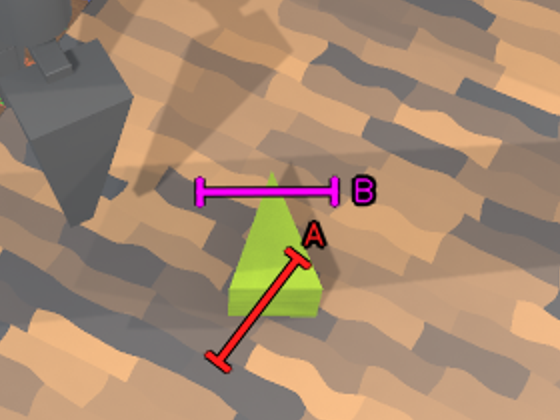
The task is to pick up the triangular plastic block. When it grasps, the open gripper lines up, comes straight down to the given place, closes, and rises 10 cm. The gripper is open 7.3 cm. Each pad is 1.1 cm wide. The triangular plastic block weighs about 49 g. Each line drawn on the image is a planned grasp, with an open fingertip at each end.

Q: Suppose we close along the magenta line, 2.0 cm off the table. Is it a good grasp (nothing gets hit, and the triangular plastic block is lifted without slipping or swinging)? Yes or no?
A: Yes
